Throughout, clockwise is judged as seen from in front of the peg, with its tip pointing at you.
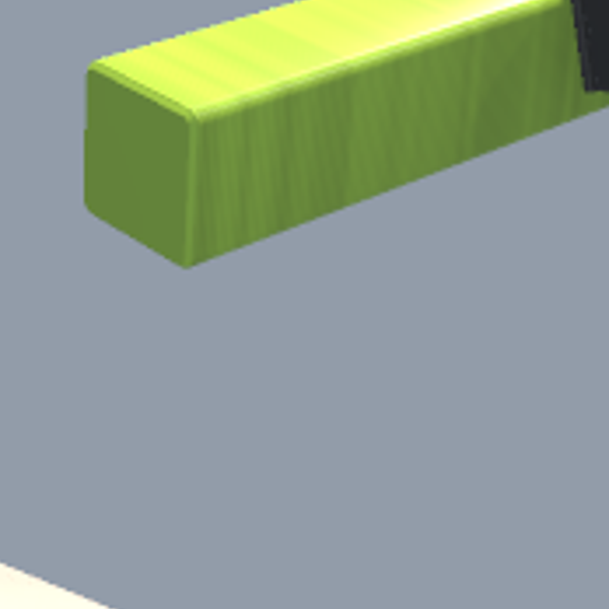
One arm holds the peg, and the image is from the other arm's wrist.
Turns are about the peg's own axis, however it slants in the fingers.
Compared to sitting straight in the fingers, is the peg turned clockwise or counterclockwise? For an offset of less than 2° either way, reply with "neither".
Clockwise
